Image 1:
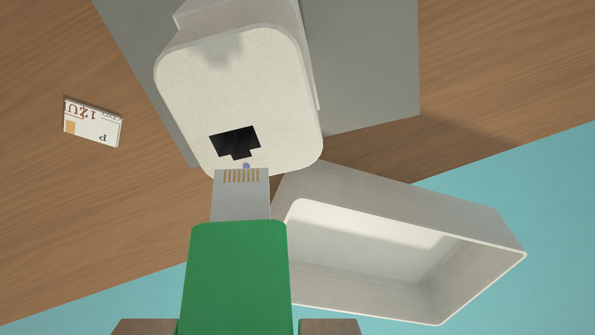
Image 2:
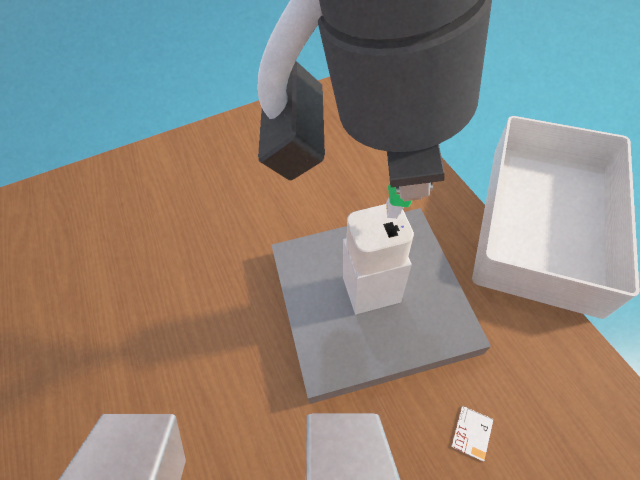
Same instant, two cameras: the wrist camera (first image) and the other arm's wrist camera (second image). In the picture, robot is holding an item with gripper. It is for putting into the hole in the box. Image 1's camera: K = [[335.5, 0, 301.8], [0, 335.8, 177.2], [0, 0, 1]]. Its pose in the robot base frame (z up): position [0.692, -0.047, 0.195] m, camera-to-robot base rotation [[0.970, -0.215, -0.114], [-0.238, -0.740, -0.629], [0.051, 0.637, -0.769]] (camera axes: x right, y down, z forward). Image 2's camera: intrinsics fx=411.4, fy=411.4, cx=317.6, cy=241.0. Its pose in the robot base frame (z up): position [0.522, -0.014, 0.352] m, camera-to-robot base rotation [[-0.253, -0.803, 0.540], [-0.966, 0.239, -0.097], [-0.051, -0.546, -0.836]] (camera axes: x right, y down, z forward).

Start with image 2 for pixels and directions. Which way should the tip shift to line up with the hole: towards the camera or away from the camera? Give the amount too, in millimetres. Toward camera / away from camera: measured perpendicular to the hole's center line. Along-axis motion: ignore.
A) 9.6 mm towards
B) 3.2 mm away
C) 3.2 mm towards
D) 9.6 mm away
C

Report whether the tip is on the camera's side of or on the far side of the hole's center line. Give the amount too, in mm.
3.2 mm to the far side

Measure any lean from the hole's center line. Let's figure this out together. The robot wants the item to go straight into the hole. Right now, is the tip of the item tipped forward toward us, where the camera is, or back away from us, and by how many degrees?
Forward toward us, 5 degrees.

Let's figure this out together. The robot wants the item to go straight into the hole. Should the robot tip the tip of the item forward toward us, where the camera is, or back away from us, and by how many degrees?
Back away from us, 5 degrees.

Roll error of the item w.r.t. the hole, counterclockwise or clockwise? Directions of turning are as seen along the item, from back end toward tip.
Clockwise

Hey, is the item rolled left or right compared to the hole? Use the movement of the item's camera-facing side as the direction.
Left

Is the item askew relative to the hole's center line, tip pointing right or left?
Left
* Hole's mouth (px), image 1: (235, 141)
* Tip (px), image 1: (243, 177)
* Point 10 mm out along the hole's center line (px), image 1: (231, 164)
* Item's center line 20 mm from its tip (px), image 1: (240, 259)
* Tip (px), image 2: (391, 211)
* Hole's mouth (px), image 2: (390, 229)
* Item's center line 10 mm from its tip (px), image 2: (396, 201)
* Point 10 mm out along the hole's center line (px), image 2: (392, 221)
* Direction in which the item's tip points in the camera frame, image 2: [-0.16, 0.57, 0.80]
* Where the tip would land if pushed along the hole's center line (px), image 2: (388, 225)
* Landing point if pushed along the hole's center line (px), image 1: (248, 138)
